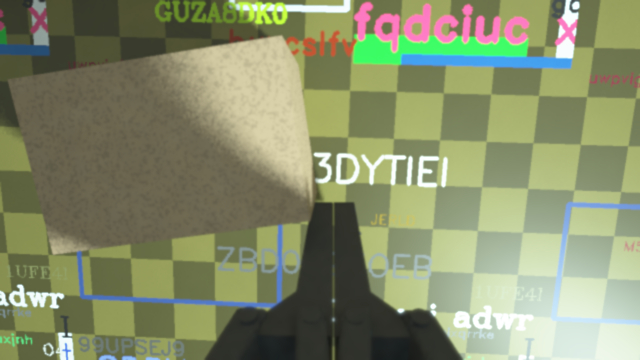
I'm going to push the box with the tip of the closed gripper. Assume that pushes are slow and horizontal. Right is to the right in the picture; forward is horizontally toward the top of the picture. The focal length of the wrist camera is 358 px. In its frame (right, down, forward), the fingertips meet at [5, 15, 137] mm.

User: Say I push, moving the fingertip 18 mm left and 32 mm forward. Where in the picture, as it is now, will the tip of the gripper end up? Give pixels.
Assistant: [284, 134]

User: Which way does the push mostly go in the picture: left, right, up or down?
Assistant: up

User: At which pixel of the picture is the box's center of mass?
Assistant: [192, 146]

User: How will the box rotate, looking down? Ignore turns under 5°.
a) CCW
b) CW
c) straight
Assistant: a

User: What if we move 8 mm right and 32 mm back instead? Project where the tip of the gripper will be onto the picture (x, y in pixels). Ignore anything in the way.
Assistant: [353, 296]
